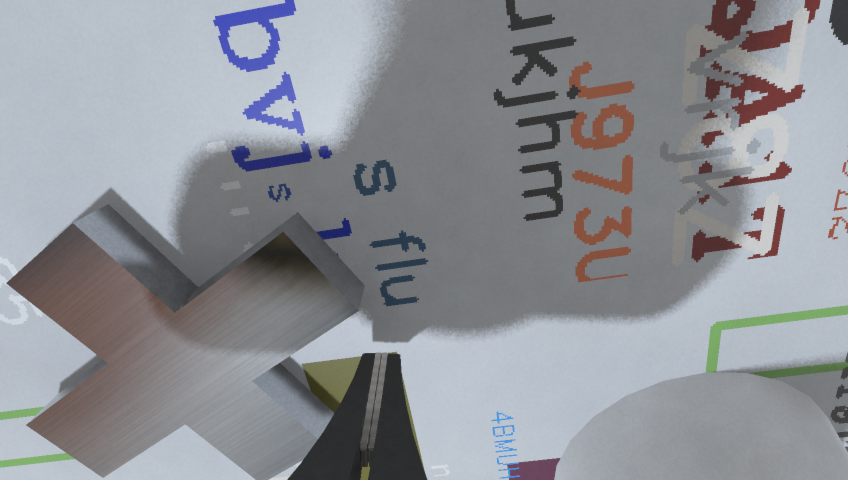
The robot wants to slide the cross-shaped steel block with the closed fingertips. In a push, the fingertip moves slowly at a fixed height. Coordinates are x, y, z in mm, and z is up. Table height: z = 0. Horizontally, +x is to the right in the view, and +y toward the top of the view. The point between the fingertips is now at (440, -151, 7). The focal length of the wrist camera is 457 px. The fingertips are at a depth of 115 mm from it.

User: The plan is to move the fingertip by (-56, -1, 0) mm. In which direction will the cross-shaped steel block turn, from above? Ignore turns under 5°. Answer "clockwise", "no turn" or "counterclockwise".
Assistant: no turn

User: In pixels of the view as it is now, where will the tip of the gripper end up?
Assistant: (161, 360)

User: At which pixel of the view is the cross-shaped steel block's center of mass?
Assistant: (191, 356)
